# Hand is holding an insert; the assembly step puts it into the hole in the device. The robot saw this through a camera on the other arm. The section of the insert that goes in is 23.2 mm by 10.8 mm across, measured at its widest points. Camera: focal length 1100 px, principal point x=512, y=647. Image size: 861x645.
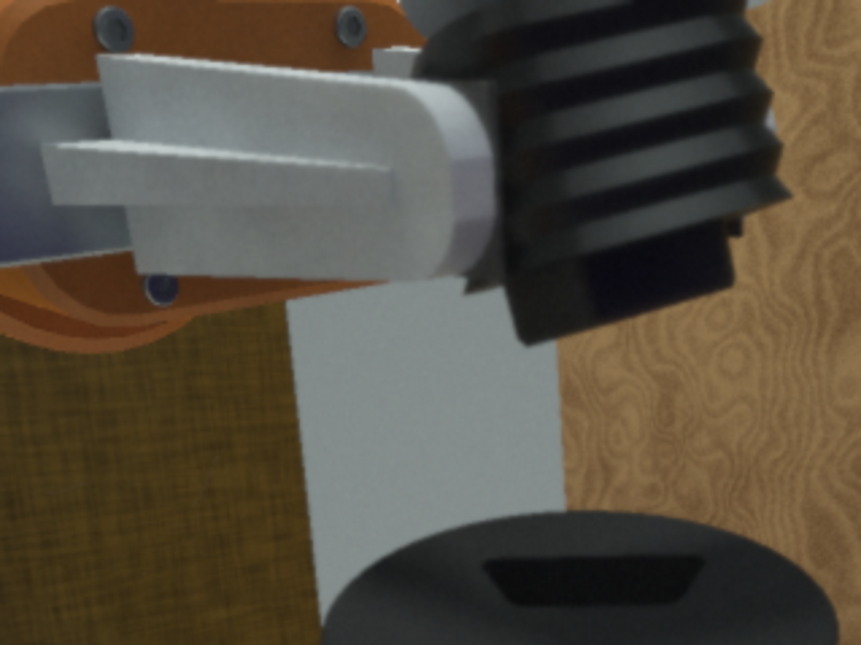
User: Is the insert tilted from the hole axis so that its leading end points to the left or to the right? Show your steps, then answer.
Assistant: Leading end at x=642, y=313
20 mm back along its center line: x=590, y=96
If it were straight, that would be at x=646, y=83
The difference has a component of 55.3 px to the left
At about 11.09 px/mm, that's 55.3 / 11.09 = 5.0 mm
Its back end leans asin(5.0 / 20) = 14° that way, so its leading end points to the right
=> right

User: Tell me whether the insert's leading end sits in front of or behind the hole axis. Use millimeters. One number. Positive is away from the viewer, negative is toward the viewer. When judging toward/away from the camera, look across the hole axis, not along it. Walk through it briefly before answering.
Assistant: Leading end at x=642, y=313, hole at x=593, y=580
Gap along the axis ≈ 26.8 mm
Pushed straight in, it lands at x=639, y=563
Its miss has a component of 16.3 px away from the viewer
Scale that way ≈ 3.99 px/mm
Offset = 16.3 / 3.99 = 4.1 mm
=> +4.1

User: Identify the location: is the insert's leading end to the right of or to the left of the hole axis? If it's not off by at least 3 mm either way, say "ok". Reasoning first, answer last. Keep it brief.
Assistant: Leading end at x=642, y=313, hole at x=593, y=580
Gap along the axis ≈ 26.8 mm
Pushed straight in, it lands at x=639, y=563
Its miss has a component of 45.3 px to the right
Scale that way ≈ 9.3 px/mm
Offset = 45.3 / 9.3 = 4.9 mm
=> right

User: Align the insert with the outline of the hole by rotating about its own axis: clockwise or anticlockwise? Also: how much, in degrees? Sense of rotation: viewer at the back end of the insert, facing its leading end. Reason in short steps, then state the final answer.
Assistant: Across its leading end, its midline runs from x=544, y=343 to x=736, y=285
Matched to the hole, that would run from x=537, y=344 to x=751, y=282
So it's rolled about 24° anticlockwise
=> clockwise, 24 degrees

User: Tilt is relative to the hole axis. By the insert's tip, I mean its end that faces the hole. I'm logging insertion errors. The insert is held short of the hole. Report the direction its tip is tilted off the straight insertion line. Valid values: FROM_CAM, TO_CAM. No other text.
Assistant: TO_CAM

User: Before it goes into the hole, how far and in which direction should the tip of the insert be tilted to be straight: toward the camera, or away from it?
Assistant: 12° away from the camera

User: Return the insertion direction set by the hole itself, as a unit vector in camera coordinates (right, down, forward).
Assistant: [0.04, 0.87, 0.49]

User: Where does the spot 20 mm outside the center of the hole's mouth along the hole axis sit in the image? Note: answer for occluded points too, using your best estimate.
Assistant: x=592, y=395

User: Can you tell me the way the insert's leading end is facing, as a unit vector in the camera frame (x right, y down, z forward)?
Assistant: [0.27, 0.93, 0.26]

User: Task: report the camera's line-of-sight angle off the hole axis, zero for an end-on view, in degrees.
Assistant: 64 degrees

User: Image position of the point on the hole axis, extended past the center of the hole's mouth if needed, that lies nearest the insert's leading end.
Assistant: x=591, y=324

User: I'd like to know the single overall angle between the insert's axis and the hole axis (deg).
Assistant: 19 degrees
